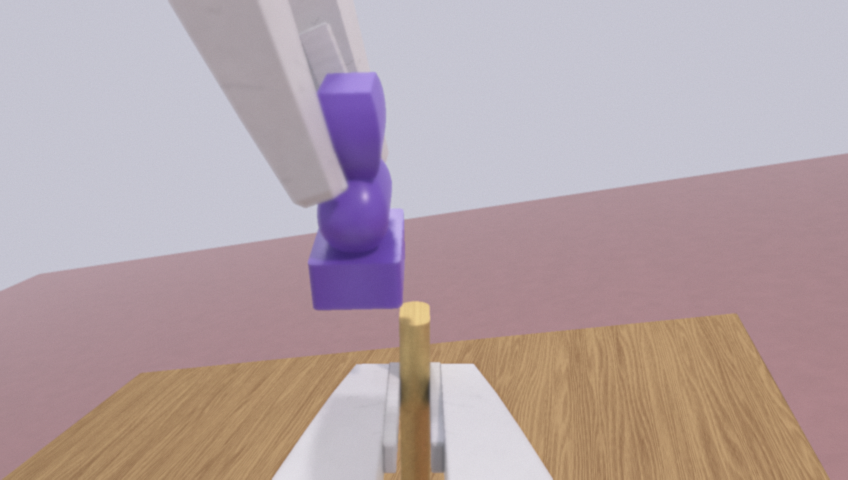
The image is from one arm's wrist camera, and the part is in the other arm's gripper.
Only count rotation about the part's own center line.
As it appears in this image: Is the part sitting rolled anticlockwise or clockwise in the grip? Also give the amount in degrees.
anticlockwise, 9.1°
